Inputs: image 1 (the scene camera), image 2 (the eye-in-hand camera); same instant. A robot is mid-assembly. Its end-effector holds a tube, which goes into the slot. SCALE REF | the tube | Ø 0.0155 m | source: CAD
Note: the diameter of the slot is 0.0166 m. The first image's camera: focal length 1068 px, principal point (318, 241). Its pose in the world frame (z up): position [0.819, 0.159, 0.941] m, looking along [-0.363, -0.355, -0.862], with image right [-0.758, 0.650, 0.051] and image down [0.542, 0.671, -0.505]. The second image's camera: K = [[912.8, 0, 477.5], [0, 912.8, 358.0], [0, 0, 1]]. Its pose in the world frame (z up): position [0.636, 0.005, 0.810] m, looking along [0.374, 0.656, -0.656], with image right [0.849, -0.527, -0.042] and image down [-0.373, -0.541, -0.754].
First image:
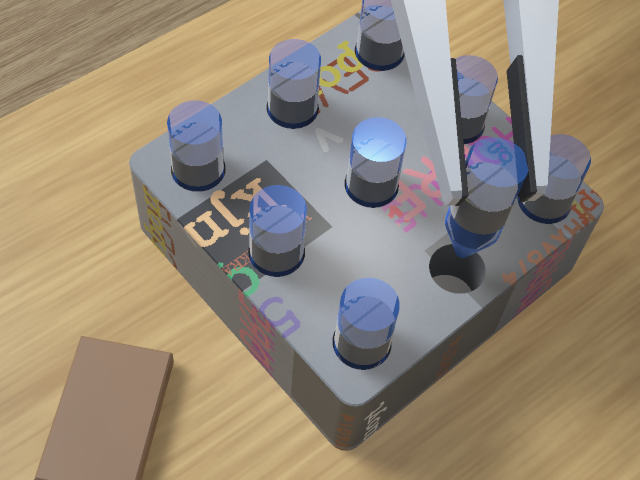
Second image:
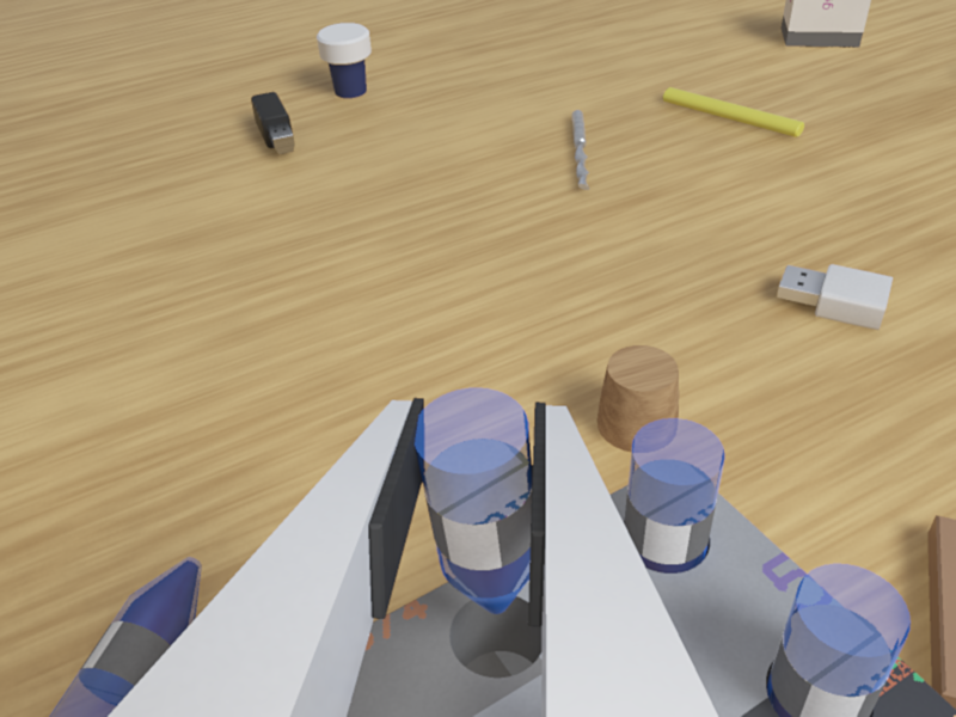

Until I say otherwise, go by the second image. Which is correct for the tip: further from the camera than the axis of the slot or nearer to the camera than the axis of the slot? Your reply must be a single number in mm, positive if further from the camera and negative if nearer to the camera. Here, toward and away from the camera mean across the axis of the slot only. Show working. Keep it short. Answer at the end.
The second image: tip at (496, 603), slot at (497, 633)
The first image: tip at (462, 252), slot at (457, 268)
Let g be the gap along the axis, d the offset away from the second image's camera, and s the offset to the right in the second image
s ≈ 0.0 mm
In the second image it looks 4.7 mm out along the axis: 0.53 g + 0.85 d = 4.7
In the first image it looks 4.8 mm out along the axis: 0.51 g - 0.74 d - 0.43 s = 4.8
Solving: g = 9.2 mm, d = -0.2 mm
Answer: -0.2
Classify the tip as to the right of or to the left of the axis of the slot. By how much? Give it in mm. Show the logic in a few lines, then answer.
Tip at (496, 603), slot at (497, 633)
Gap along the axis ≈ 9.2 mm
Pushed straight in, it lands at (497, 634)
Its miss has a component of 0.3 px to the right
Scale that way ≈ 5.83 px/mm
Offset = 0.3 / 5.83 = 0.1 mm
Answer: right, 0.1 mm
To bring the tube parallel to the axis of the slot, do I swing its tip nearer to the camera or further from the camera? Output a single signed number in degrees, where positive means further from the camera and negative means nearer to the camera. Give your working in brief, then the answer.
Tip at (496, 603)
30 mm back along its center line: (479, 488)
If it were straight, that would be at (490, 482)
The difference has a component of 5.1 px nearer to the camera
At about 5.32 px/mm, that's 5.1 / 5.32 = 1.0 mm
Its back end leans asin(1.0 / 30) = 2° that way, so its tip points further from the camera
Answer: -2
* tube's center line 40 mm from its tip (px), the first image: (495, 168)
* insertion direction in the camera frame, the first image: [-0.05, 0.51, 0.86]
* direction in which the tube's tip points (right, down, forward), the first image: [-0.10, 0.54, 0.84]
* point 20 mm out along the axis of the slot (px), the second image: (494, 562)
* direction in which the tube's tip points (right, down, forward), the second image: [0.09, 0.73, 0.68]
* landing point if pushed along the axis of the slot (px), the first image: (457, 267)
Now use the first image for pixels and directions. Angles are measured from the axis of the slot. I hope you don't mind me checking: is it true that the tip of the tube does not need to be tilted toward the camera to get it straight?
Yes
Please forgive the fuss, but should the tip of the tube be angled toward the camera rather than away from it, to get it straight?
No
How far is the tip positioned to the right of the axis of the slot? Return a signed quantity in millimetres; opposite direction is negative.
-0.1
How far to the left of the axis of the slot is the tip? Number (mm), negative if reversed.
0.1
